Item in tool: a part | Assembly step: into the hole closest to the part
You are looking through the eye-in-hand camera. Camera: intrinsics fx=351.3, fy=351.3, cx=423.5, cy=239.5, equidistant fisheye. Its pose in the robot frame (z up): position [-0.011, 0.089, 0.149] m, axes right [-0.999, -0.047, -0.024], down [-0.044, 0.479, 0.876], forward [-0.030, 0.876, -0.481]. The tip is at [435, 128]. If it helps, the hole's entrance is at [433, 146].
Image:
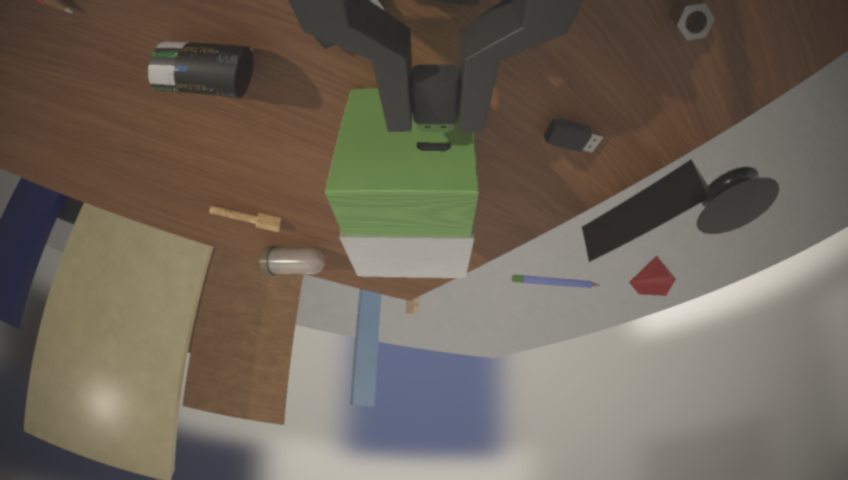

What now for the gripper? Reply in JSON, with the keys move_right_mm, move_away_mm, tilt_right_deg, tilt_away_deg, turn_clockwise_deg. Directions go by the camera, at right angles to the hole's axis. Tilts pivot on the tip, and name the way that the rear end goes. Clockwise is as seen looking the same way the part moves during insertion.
{"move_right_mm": -0.7, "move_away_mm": 0.1, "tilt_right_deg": 0, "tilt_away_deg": 14, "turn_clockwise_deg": 0}
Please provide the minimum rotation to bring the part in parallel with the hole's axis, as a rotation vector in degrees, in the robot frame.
[14, 1, 0]
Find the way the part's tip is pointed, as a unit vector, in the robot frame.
[-0.07, 0.97, -0.23]
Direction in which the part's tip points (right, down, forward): [0.03, 0.26, 0.96]
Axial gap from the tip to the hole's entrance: 10.8 mm
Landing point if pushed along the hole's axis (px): [435, 146]
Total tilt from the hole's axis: 14°
